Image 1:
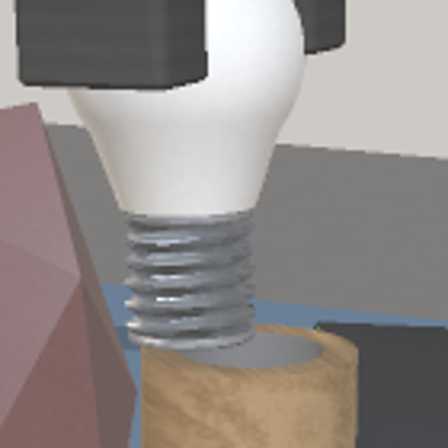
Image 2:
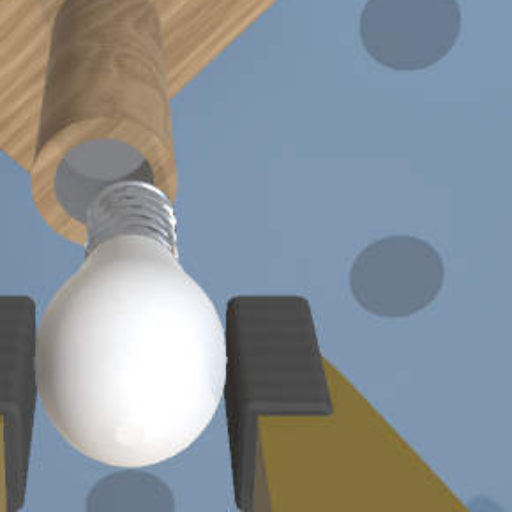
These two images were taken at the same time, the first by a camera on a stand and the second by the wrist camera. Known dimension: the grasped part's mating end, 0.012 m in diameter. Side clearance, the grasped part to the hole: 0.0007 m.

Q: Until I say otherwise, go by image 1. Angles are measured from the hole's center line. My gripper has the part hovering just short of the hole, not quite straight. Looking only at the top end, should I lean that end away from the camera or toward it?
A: Toward the camera.
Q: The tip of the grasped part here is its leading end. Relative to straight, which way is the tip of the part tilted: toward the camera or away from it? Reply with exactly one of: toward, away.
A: toward
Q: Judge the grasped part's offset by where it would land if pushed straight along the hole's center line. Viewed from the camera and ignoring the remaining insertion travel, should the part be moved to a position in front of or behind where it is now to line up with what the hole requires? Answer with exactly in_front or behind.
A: behind
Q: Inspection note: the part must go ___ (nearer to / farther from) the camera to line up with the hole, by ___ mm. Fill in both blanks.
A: Farther from, 2 mm
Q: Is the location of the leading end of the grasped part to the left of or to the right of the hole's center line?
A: Left
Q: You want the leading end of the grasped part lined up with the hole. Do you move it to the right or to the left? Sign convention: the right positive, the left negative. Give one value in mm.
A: 5
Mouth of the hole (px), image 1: x=250, y=349
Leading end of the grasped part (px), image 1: x=192, y=338
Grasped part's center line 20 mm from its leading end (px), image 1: x=185, y=115
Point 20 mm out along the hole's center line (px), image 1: x=252, y=129
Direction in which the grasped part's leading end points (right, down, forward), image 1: [0.01, 0.97, 0.23]
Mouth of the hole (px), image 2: x=104, y=183
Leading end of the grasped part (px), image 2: x=131, y=216
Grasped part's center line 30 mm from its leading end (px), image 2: x=130, y=389
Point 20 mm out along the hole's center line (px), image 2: x=102, y=277
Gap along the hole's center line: 1 mm
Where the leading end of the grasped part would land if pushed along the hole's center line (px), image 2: x=131, y=210
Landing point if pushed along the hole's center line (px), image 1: x=192, y=352
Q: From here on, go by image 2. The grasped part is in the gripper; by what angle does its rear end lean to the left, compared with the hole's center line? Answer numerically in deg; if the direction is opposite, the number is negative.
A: 1.1
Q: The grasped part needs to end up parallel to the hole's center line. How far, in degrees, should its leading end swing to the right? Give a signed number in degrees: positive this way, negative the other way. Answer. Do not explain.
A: -1.1
